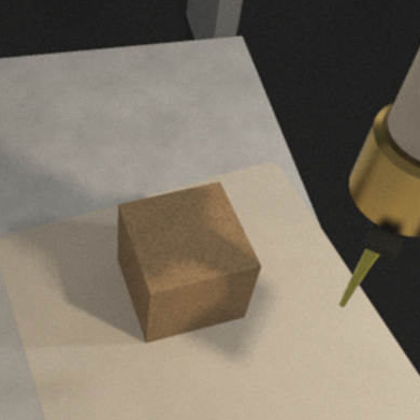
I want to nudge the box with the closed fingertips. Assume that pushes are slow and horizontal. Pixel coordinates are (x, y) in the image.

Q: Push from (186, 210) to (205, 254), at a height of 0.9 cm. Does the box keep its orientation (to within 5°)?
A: No
